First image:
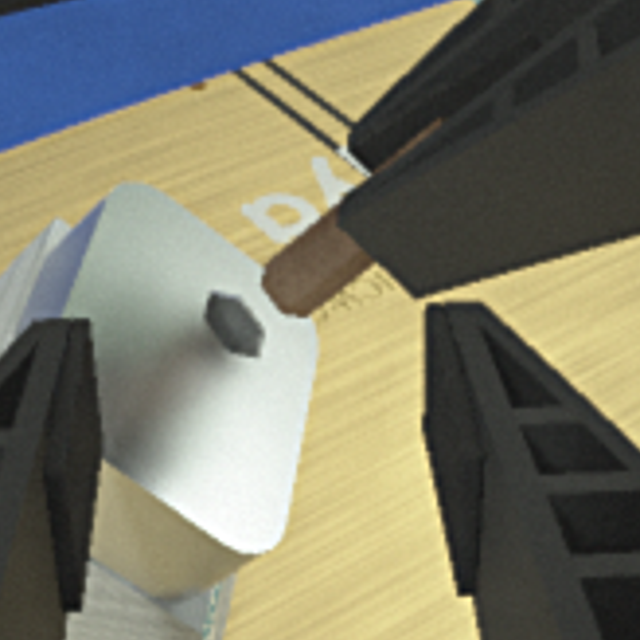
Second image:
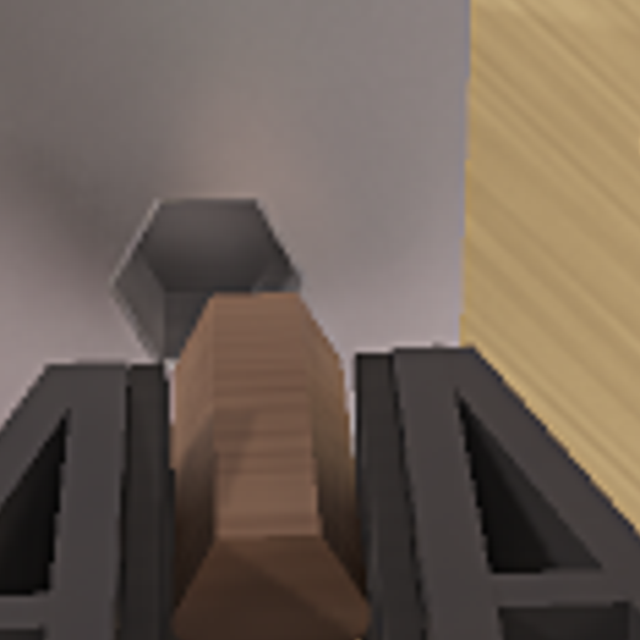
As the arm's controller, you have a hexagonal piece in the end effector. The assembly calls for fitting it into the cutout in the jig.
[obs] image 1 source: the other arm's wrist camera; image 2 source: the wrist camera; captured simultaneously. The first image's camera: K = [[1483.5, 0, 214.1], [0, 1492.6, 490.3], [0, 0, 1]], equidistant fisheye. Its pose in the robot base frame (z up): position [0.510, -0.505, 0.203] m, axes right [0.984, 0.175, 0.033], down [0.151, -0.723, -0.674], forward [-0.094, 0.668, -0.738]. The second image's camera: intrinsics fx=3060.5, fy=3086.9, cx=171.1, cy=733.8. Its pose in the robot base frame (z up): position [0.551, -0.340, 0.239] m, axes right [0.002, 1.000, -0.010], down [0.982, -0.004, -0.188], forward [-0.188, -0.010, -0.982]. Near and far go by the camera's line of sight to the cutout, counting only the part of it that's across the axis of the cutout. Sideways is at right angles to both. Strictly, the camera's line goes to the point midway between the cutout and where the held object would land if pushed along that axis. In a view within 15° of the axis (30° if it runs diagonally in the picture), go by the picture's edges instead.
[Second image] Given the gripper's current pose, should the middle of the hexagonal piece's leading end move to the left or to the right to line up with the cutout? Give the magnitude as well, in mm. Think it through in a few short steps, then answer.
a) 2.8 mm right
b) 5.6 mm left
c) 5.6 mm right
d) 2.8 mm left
Tip at (257, 364), cutout at (208, 285)
Gap along the axis ≈ 8.2 mm
Pushed straight in, it lands at (255, 320)
Its miss has a component of 45.5 px to the right
Scale that way ≈ 16.05 px/mm
Offset = 45.5 / 16.05 = 2.8 mm
=> d
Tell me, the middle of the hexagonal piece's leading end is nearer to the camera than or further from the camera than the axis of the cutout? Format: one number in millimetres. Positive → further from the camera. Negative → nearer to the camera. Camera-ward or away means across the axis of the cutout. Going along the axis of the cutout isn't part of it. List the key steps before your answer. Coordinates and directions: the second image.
The second image: tip at (257, 364), cutout at (208, 285)
The first image: tip at (284, 291), cutout at (235, 323)
Let g be the gap along the axis, d the offset away from the second image's camera, and s the offset to the right in the second image
s ≈ 2.8 mm
In the second image it looks 4.7 mm out along the axis: 0.31 g + 0.95 d - 0.02 s = 4.7
In the first image it looks 8.7 mm out along the axis: 0.81 g + 0.25 d + 0.53 s = 8.7
Solving: g = 8.2 mm, d = 2.3 mm
=> 2.3
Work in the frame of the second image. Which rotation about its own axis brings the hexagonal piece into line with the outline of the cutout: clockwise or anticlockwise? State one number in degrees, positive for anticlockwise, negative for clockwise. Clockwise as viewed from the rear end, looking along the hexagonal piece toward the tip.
-3
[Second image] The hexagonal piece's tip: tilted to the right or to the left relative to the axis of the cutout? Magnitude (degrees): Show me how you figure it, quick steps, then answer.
Tip at (257, 364)
30 mm back along its center line: (268, 562)
If it were straight, that would be at (268, 562)
The difference has a component of 0.0 px to the left
At about 19.51 px/mm, that's 0.0 / 19.51 = 0.0 mm
Its rear end leans asin(0.0 / 30) = 0° that way
=> 0°
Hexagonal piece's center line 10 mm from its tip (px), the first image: (330, 254)
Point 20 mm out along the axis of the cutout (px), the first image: (324, 251)
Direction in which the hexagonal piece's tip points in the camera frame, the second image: [0.01, -0.44, 0.90]
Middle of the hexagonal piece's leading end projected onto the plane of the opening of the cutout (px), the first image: (249, 320)
